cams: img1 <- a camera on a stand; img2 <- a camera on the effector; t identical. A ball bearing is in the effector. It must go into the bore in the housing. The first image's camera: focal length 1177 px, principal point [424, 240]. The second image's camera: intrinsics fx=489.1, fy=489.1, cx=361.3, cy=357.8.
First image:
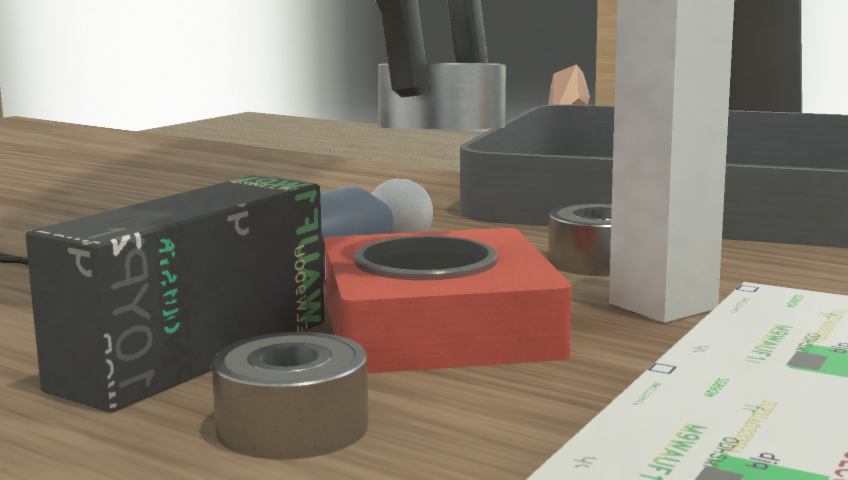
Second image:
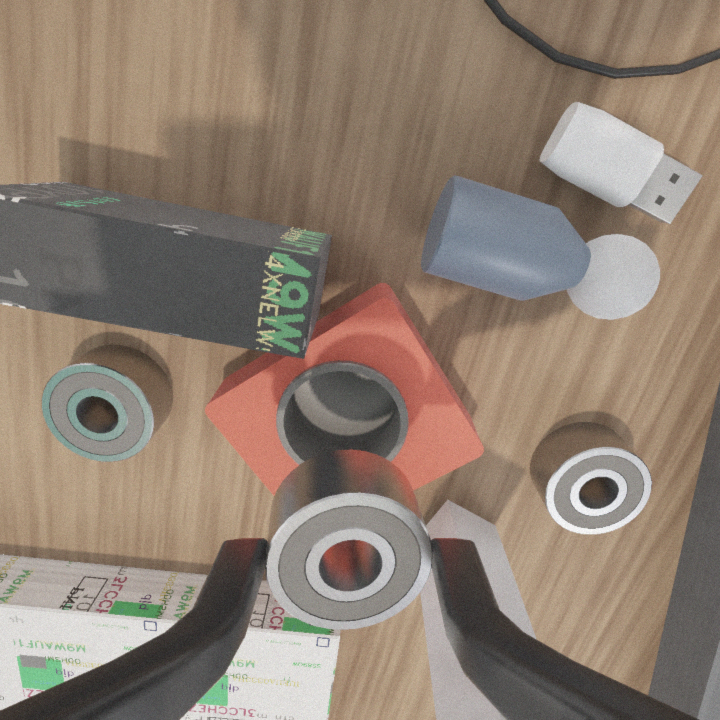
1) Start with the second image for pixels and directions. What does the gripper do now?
Swing the ball bearing's rear end 7° to the left and 3° further from the camera, pivoting on its leading end. Shift the ball bearing 2.0 mm to the left and 3.4 mm nearer to the camera. Then slide it straight in.
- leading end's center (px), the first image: [441, 127]
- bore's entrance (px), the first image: [426, 252]
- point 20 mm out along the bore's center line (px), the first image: [425, 168]
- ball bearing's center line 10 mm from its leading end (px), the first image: [442, 82]
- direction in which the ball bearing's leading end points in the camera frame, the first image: [0.00, 0.99, 0.13]
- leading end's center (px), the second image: [344, 514]
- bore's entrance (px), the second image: [342, 425]
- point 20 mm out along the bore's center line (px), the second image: [337, 470]
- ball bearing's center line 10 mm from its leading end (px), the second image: [348, 549]
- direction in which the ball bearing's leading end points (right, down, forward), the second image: [-0.11, -0.33, 0.94]
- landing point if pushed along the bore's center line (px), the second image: [349, 437]
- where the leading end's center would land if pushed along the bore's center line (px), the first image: [442, 252]
